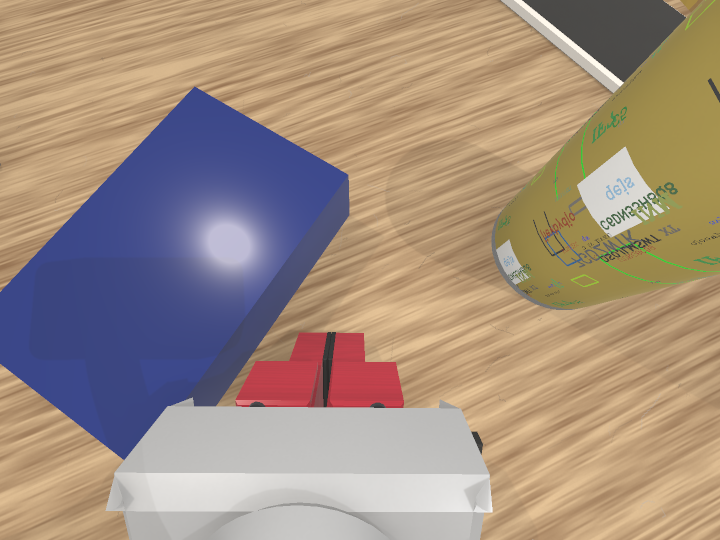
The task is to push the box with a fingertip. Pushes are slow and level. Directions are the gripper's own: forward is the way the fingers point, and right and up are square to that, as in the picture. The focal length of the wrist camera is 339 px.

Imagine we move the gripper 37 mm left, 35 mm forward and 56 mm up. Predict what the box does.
It slides, and turns counterclockwise by about 25° (seen from above).
